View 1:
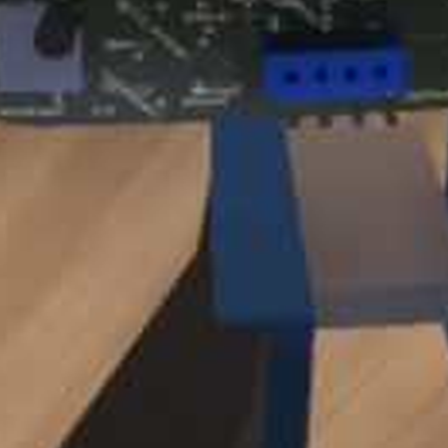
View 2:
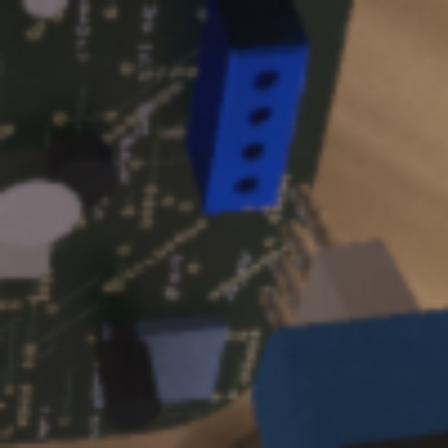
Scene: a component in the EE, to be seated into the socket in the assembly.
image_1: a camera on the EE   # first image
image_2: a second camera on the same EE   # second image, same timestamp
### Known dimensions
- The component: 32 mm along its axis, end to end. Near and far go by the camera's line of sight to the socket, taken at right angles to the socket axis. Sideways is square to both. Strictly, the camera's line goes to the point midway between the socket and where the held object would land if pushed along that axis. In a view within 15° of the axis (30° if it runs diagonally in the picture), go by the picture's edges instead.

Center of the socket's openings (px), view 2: x=257, y=135
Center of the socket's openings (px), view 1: x=337, y=76
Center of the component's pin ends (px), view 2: x=283, y=245
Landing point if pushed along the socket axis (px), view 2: x=251, y=145
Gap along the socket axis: 9.9 mm
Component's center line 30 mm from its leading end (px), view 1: x=379, y=291
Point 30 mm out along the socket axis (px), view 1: x=373, y=201
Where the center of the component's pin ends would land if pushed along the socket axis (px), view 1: x=329, y=74
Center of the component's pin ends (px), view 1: x=339, y=109
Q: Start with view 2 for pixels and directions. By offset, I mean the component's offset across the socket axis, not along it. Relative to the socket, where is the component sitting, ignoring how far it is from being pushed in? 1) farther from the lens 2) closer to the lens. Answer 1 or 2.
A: 1
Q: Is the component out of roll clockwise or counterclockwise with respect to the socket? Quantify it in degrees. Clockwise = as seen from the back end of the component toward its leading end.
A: Clockwise, 2°
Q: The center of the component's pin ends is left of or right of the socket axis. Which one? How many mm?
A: Left, 0.6 mm
